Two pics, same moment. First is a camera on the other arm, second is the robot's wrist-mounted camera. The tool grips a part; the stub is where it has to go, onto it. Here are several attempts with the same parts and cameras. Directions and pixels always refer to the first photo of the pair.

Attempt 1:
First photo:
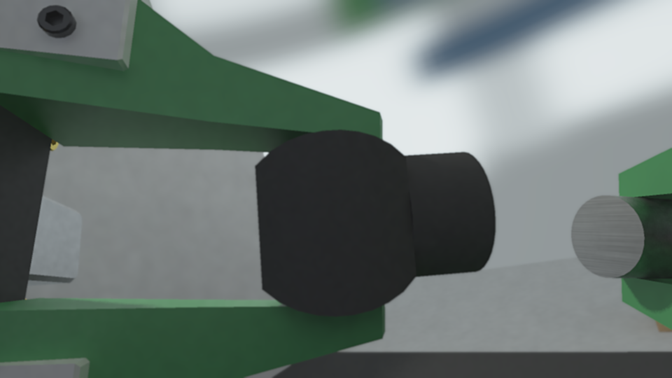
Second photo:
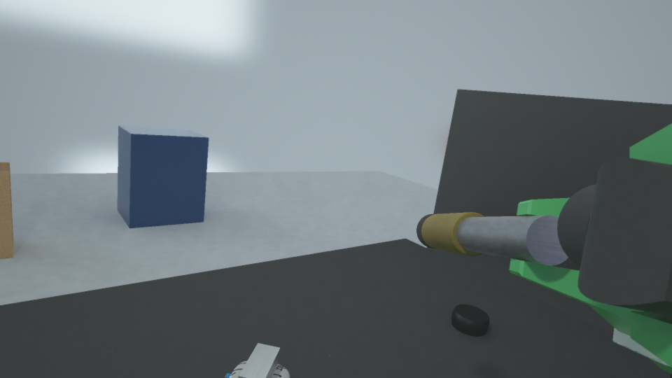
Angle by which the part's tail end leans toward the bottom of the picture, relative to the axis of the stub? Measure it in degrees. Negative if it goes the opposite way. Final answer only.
7
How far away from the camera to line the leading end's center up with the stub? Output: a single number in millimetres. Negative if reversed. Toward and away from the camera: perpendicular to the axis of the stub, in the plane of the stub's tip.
-4
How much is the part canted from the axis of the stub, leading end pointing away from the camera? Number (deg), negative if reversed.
-8
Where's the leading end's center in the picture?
[467, 211]
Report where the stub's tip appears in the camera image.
[604, 236]
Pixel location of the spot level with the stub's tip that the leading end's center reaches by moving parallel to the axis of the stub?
[587, 217]
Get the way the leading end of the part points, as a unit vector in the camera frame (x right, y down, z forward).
[0.99, -0.07, 0.09]

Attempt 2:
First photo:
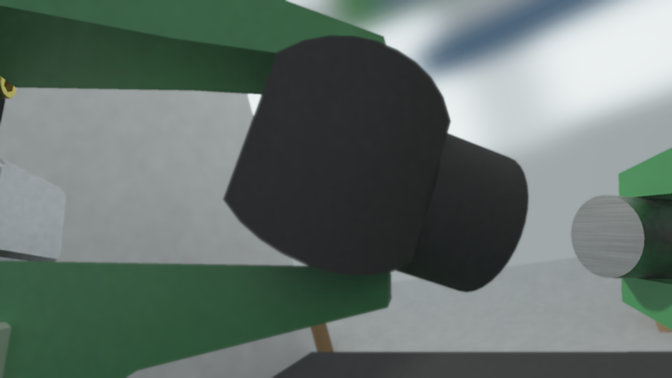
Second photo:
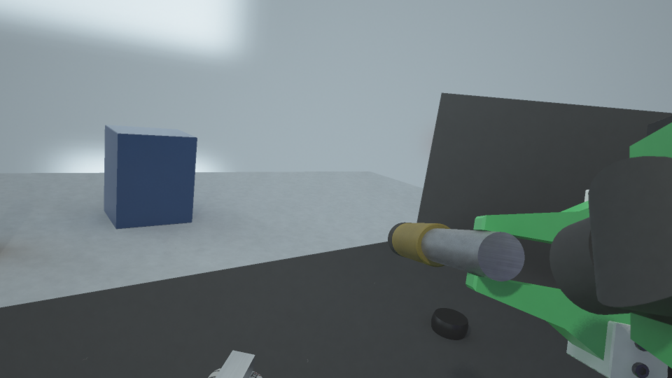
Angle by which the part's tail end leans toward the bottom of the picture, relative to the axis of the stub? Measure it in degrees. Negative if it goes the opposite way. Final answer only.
-16
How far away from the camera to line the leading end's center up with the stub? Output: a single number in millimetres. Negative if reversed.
7
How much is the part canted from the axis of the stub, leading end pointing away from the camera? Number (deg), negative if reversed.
-1
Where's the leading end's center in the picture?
[479, 223]
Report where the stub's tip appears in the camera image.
[604, 236]
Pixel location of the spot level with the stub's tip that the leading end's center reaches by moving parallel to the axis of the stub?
[637, 229]
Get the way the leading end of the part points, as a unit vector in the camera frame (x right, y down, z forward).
[0.93, 0.33, 0.17]

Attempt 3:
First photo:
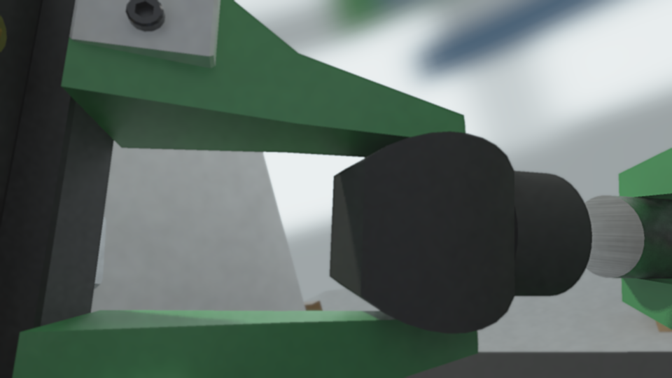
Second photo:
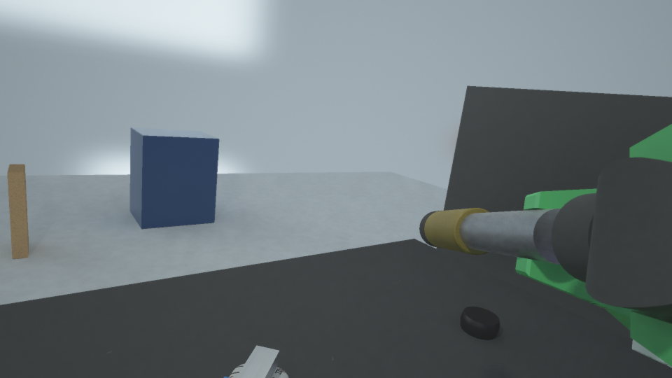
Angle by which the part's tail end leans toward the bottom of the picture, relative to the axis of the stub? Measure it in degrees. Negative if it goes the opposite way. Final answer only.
0
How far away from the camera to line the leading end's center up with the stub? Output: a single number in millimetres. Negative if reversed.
0
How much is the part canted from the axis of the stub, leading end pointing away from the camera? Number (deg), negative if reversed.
0
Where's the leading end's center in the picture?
[541, 233]
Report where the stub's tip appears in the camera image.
[604, 236]
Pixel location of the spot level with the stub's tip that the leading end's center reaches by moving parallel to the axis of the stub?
[604, 236]
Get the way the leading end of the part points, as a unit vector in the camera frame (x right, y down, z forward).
[0.97, 0.06, 0.22]
